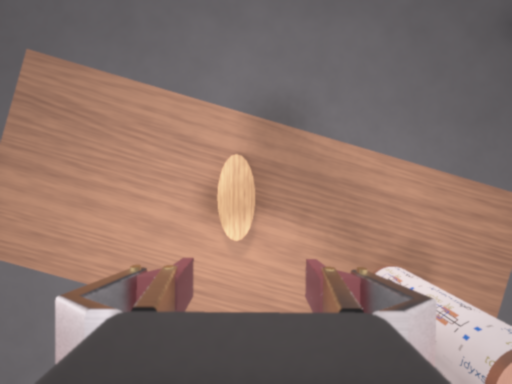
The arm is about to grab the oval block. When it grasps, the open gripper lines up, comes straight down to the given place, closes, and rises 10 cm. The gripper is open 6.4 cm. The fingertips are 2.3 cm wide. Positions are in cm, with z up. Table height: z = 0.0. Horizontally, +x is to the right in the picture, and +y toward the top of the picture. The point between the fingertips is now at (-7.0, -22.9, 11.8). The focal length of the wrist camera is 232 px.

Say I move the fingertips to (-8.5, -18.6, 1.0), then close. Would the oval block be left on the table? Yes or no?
No
